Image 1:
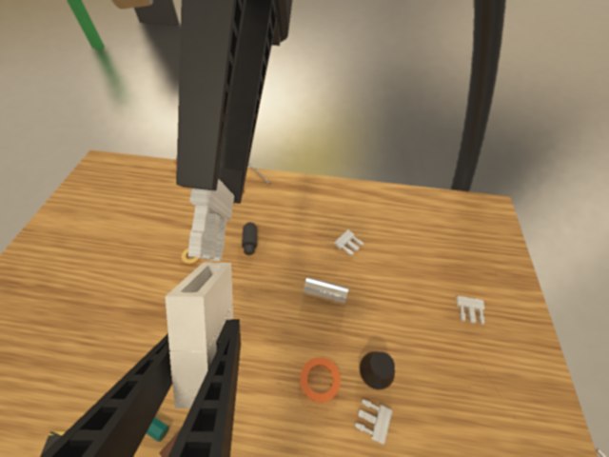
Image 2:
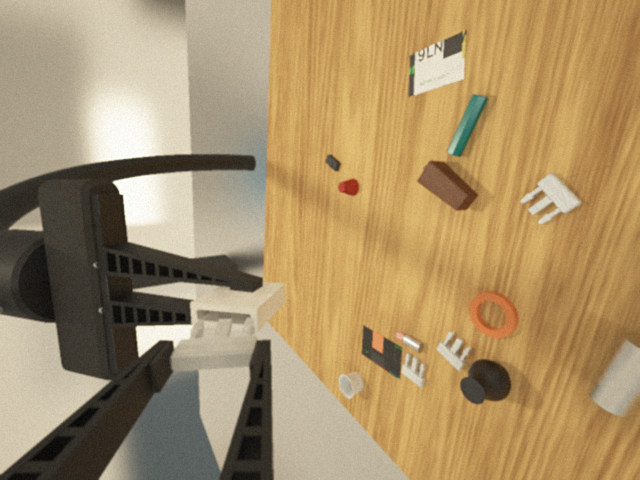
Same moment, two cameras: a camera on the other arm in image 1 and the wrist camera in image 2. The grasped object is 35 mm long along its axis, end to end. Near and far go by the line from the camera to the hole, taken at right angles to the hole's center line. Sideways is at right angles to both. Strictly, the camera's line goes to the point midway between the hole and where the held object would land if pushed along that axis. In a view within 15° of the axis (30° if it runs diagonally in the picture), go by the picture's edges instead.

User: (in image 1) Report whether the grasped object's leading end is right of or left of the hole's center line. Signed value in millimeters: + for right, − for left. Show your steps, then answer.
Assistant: Leading end at (206, 258), hole at (203, 276)
Gap along the axis ≈ 6.5 mm
Pushed straight in, it lands at (207, 273)
Its miss has a component of 4.0 px right
Scale that way ≈ 2.42 px/mm
Offset = 4.0 / 2.42 = 1.7 mm
So: 1.7
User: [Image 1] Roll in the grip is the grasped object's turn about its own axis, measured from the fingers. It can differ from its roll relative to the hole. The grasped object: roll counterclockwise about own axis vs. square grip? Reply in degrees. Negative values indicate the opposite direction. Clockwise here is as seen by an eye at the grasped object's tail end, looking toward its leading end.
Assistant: -1
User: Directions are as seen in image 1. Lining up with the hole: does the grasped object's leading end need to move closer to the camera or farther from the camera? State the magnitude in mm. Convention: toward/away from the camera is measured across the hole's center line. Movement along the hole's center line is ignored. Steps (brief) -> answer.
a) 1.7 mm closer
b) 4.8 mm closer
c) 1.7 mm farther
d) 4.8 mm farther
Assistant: Image 1: leading end at (206, 258), hole at (203, 276)
Image 2: leading end at (225, 322), hole at (223, 317)
Let g be the gap along the axis, d the offset away from image 1's camera, and s the offset to the right in image 1
s ≈ 1.7 mm
In image 1 it looks 7.7 mm out along the axis: 0.94 g + 0.33 d = 7.7
In image 2 it looks 0.8 mm out along the axis: 0.6 g - 0.75 d + 0.27 s = 0.8
Solving: g = 6.5 mm, d = 4.8 mm
So: b
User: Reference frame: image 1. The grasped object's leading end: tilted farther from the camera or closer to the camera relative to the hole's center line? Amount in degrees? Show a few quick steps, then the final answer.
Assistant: If it were straight, the grasped object would be seen about 74° from end-on
It's seen about 92° from end-on
Its tail end leans 92 - 74 = 18° farther from the camera, so its leading end points closer to the camera
So: closer, 18 degrees
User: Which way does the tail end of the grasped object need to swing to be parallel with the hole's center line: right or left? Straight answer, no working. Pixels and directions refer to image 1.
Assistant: left
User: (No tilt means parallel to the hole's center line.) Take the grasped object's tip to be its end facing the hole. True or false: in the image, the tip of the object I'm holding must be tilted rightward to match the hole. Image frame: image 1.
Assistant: True
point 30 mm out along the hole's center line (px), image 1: (199, 207)
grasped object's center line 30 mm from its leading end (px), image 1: (215, 193)
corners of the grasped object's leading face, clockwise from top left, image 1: (187, 255), (200, 257), (221, 261), (211, 260)
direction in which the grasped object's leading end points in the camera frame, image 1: [-0.09, 0.98, -0.16]
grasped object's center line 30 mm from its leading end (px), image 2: (215, 355)
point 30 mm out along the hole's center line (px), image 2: (190, 342)
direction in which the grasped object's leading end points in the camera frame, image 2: [-0.14, -0.23, 0.96]
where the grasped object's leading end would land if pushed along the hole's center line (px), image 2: (231, 318)
